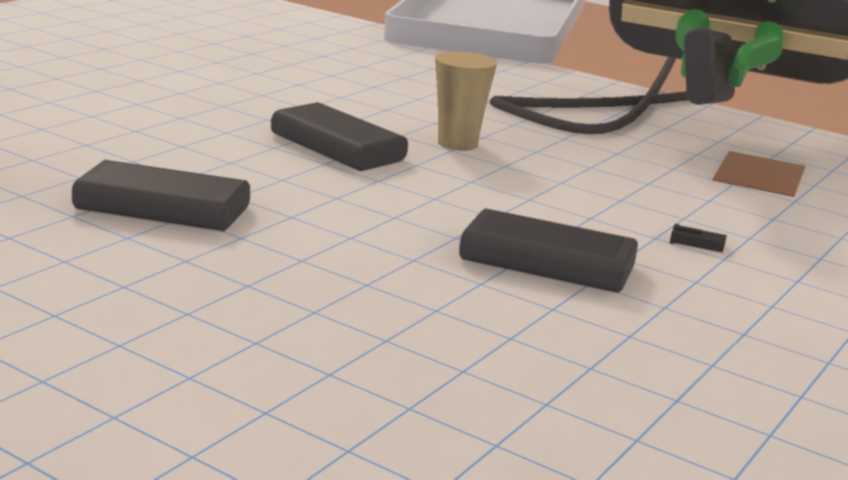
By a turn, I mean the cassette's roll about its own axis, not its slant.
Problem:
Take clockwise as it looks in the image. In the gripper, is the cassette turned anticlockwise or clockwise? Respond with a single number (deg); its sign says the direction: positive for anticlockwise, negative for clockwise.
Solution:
15
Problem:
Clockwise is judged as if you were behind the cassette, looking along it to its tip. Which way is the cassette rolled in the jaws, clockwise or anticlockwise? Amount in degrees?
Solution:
clockwise, 15°
